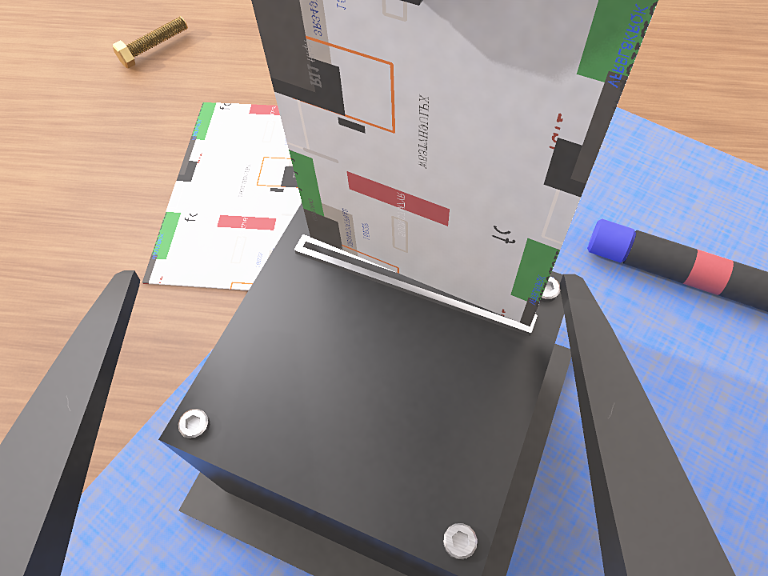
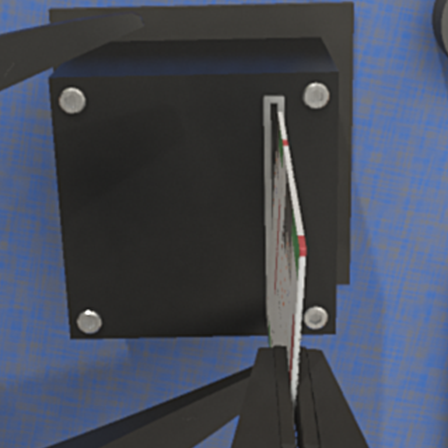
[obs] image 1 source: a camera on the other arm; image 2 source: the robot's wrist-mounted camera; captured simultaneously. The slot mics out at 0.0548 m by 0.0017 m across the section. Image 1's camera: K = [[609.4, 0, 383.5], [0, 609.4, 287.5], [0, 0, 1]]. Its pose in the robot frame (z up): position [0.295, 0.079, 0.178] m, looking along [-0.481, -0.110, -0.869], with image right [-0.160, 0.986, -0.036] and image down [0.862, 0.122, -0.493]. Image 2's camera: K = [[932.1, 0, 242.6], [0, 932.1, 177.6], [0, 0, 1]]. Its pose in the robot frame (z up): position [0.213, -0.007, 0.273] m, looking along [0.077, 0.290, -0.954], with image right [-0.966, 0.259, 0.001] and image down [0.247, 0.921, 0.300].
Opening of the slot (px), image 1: (411, 281)
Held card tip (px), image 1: (415, 278)
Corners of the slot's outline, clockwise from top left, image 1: (307, 242), (526, 317), (523, 323), (304, 247)
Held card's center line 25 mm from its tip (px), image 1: (416, 211)
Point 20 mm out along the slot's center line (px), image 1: (411, 230)
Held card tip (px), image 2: (274, 220)
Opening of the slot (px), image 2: (275, 212)
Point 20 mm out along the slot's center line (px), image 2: (278, 241)
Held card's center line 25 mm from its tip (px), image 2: (278, 259)
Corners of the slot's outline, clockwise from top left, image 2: (270, 105), (277, 105), (279, 311), (272, 311)
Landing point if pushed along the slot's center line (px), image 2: (273, 216)
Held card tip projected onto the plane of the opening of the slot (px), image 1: (415, 283)

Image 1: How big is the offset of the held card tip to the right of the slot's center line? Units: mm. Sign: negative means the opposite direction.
+1

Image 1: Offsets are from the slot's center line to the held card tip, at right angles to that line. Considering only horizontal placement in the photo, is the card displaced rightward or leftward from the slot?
It's displaced rightward.

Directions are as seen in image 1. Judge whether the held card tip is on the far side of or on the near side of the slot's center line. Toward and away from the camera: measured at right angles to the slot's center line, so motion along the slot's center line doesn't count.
Near side

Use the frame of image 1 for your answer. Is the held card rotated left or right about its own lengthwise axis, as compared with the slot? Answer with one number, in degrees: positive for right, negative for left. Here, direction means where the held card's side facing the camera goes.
-3.5

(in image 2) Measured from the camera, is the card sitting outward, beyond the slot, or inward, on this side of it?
Outward

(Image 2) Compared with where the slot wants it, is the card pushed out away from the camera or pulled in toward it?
Pushed out
